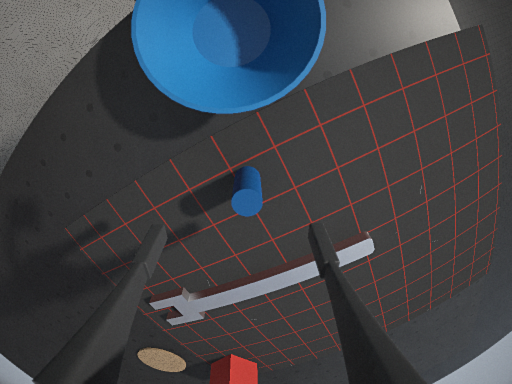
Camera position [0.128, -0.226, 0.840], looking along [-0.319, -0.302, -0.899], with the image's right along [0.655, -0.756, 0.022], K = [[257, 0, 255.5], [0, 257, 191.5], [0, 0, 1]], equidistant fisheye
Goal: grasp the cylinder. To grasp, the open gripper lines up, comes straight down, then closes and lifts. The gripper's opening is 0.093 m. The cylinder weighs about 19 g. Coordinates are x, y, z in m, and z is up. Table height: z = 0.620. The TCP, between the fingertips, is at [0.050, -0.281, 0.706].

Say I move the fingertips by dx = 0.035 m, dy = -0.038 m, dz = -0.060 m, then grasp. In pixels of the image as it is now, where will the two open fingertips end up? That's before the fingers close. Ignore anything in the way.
[246, 189] and [351, 188]

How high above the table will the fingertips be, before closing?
0.025 m

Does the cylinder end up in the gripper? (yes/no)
no
